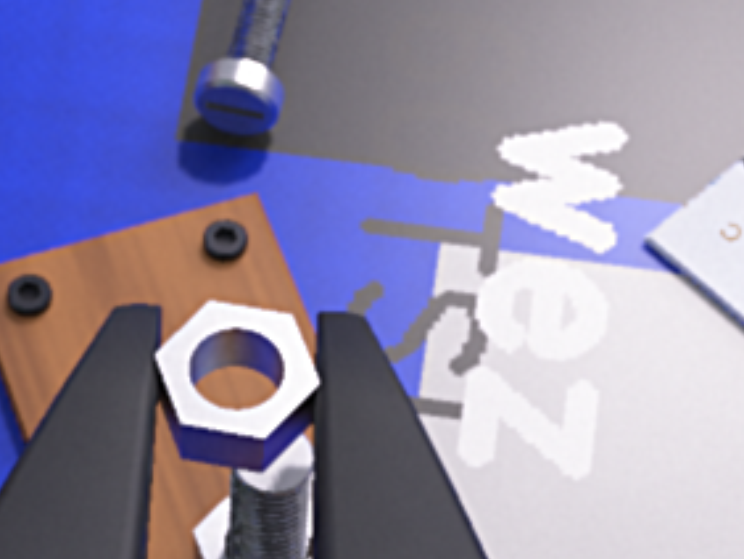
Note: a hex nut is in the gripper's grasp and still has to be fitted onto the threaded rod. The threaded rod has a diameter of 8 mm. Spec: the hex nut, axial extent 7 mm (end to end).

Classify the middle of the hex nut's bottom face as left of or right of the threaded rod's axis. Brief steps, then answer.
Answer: Leading end at (235, 407), threaded rod at (273, 457)
Gap along the axis ≈ 10.3 mm
Pushed straight on, it lands at (232, 463)
Its miss has a component of 40.1 px left
Scale that way ≈ 10.72 px/mm
Offset = 40.1 / 10.72 = 3.7 mm
So: left

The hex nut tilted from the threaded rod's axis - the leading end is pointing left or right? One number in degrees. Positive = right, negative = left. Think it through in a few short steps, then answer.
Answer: Leading end at (235, 407)
10 mm back along its center line: (237, 349)
If it were straight, that would be at (237, 350)
The difference has a component of 0.1 px right
At about 11.45 px/mm, that's 0.1 / 11.45 = 0.0 mm
Its rear end leans asin(0.0 / 10) = 0° that way
So: 0

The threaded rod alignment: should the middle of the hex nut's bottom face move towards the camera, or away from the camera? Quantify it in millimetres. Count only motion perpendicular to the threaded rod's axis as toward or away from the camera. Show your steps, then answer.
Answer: Leading end at (235, 407), threaded rod at (273, 457)
Gap along the axis ≈ 10.3 mm
Pushed straight on, it lands at (232, 463)
Its miss has a component of 8.0 px towards the camera
Scale that way ≈ 9.33 px/mm
Offset = 8.0 / 9.33 = 0.9 mm
So: away, 0.9 mm
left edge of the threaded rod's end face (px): (232, 455)
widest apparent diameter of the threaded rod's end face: 82 px
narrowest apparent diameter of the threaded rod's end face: 71 px
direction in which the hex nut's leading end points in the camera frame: [0.03, 0.47, 0.88]
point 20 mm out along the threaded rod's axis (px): (280, 345)
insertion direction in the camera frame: [0.03, 0.47, 0.88]
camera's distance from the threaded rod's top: 28.4 cm
